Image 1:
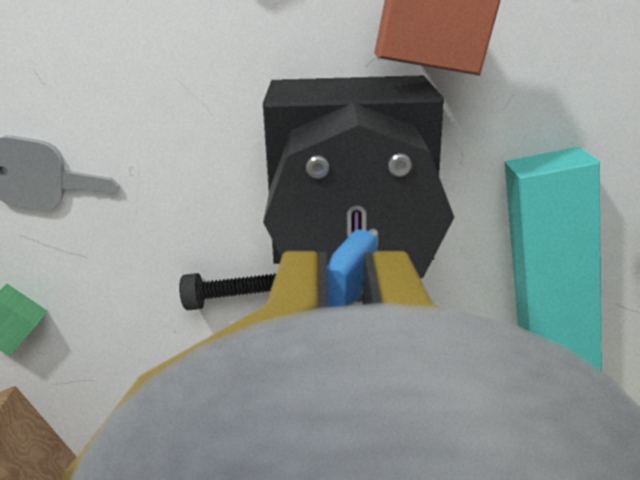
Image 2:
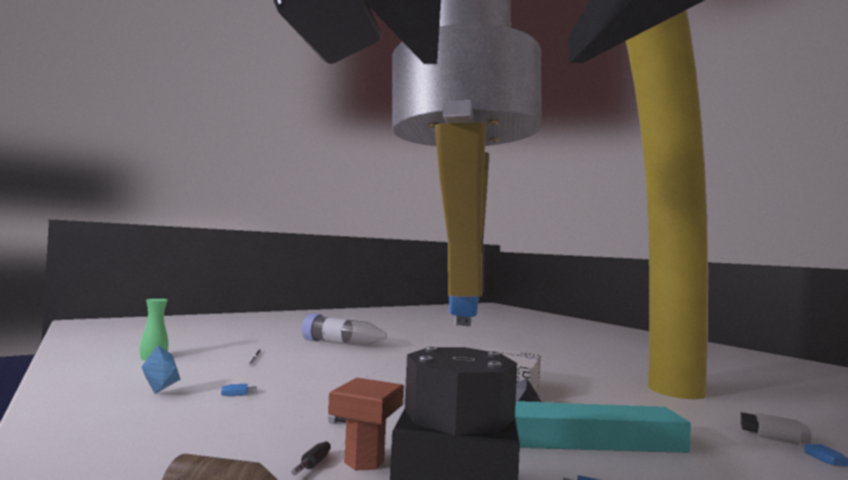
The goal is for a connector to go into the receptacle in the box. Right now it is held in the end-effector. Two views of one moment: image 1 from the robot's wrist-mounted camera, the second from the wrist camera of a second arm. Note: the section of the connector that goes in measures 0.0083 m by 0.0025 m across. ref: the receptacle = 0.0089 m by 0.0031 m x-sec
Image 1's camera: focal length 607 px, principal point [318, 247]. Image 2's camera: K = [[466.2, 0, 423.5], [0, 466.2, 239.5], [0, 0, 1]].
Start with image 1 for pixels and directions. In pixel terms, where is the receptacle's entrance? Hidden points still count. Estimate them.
[356, 224]

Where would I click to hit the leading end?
[373, 243]

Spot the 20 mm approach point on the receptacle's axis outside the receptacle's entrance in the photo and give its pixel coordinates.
[361, 255]

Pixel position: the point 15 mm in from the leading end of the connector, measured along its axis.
[352, 268]

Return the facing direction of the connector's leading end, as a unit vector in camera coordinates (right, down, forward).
[0.41, -0.42, 0.81]

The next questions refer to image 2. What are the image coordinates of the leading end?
[462, 324]

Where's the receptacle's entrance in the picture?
[463, 358]

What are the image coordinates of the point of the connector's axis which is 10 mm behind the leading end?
[463, 307]

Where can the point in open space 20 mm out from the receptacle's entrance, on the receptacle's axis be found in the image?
[465, 318]

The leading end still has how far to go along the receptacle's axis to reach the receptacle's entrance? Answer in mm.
16.1 mm

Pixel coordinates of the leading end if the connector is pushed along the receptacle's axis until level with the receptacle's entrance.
[461, 357]

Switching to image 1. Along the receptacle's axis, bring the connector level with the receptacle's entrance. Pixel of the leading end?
[368, 219]

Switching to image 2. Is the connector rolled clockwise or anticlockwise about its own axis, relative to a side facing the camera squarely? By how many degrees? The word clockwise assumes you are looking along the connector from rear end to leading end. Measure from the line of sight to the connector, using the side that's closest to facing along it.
Hard to tell from this view: somewhere between 9.0° clockwise and 19.0° anticlockwise. I'd look again from closer, or from another side.

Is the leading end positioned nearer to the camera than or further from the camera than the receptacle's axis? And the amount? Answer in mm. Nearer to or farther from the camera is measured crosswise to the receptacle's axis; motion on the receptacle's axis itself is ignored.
3.5 mm further

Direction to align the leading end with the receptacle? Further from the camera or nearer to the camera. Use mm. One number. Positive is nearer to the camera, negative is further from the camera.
+3.5

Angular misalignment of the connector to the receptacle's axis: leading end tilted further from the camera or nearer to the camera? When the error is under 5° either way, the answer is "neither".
further

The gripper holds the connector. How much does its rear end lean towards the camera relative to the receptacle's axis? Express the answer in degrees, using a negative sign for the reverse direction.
+24.4

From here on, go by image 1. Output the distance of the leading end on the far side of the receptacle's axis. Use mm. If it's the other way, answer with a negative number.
-0.9

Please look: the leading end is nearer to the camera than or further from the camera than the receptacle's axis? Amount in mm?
0.9 mm nearer
